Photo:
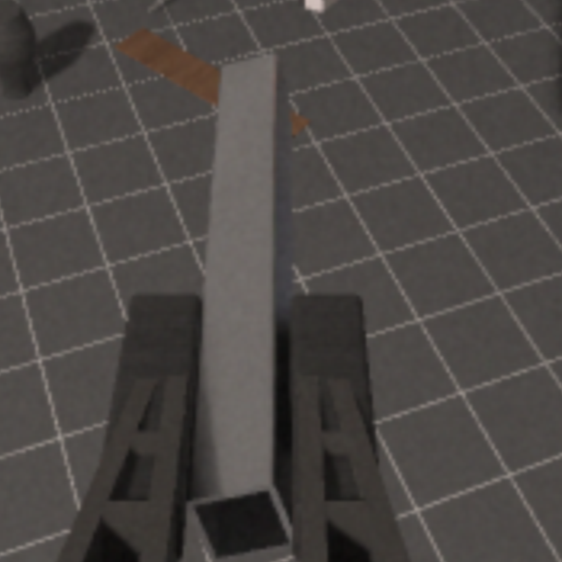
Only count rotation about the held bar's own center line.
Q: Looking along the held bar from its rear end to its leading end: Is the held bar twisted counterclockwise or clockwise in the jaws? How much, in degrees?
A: 16.5° counterclockwise
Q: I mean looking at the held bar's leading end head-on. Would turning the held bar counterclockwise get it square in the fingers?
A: Yes
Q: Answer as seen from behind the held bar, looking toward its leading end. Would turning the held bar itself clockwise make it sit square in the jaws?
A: Yes
